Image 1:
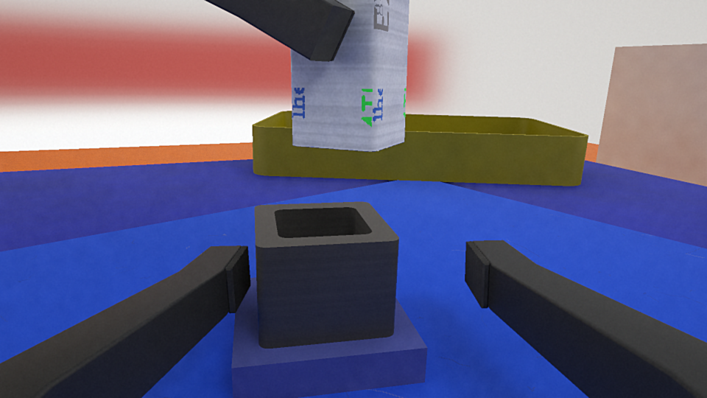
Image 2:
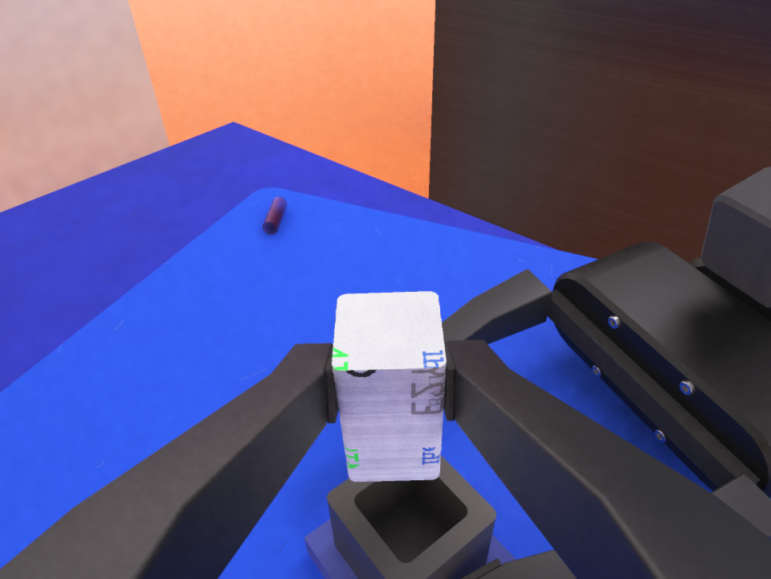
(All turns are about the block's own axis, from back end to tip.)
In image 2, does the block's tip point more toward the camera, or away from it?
away

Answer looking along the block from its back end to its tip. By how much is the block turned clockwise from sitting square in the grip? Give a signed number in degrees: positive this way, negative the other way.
0.0
